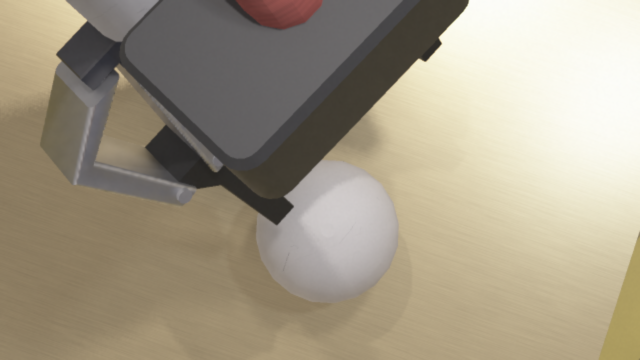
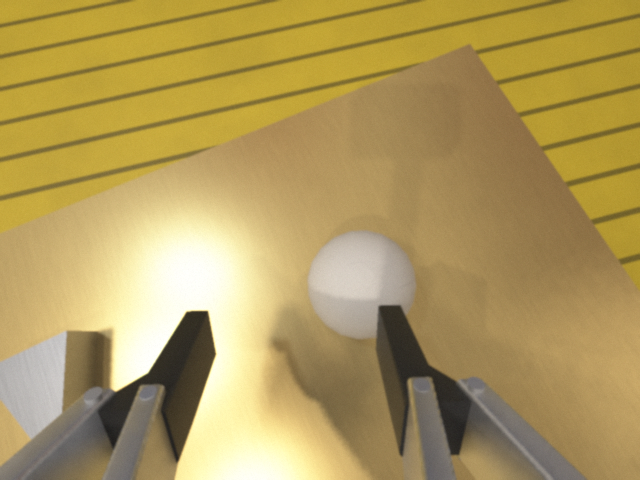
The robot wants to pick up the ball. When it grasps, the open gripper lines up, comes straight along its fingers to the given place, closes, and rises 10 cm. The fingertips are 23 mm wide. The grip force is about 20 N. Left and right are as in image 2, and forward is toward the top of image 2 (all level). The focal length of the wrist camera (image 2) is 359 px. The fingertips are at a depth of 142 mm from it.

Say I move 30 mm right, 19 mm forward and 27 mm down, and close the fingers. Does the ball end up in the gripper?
Yes.

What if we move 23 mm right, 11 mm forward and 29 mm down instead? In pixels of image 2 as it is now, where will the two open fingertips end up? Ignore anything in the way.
(280, 309) and (414, 305)
